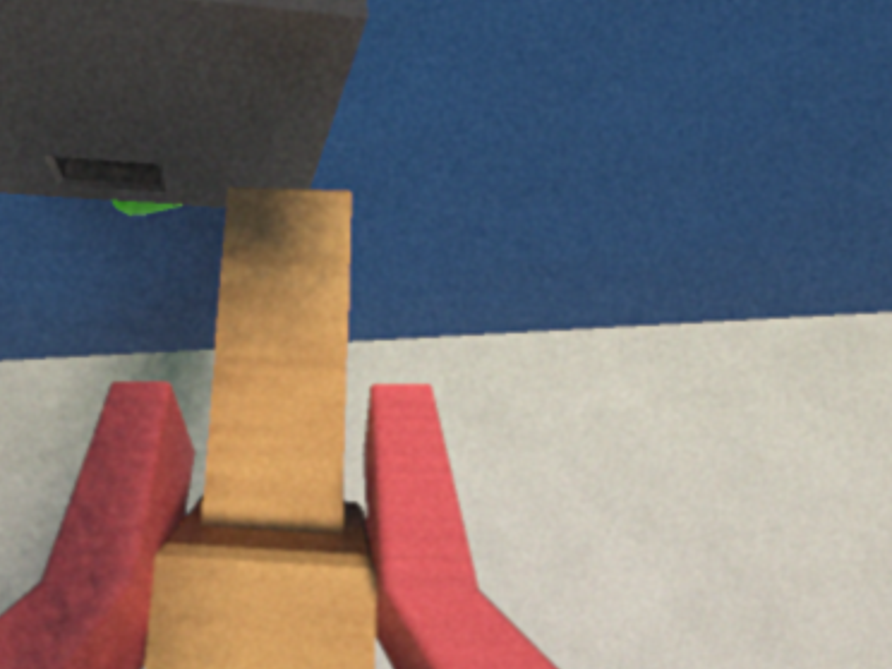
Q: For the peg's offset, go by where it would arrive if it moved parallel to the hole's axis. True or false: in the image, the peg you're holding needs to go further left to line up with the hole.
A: True
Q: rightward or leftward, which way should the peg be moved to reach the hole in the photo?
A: leftward
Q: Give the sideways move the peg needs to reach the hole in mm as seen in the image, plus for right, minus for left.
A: -31.4 mm
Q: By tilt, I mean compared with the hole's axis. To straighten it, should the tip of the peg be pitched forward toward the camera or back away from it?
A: The tip should be pitched back away from the camera.
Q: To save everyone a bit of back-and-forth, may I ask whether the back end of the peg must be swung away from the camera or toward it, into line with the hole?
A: Toward
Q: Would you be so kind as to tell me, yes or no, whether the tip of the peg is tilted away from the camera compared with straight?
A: No
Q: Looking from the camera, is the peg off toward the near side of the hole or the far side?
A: Near side
